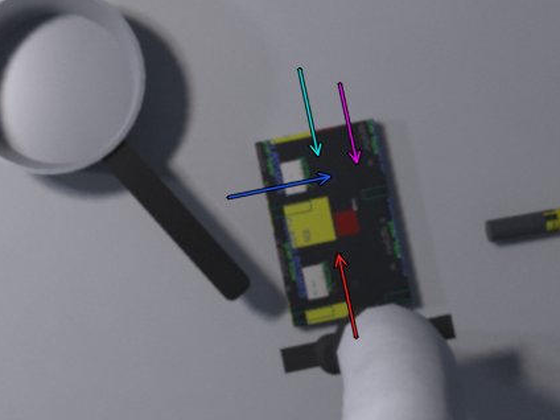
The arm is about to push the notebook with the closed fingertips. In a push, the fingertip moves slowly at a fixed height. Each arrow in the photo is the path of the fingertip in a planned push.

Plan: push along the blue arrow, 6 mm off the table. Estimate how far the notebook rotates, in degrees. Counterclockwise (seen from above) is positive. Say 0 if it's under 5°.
-29
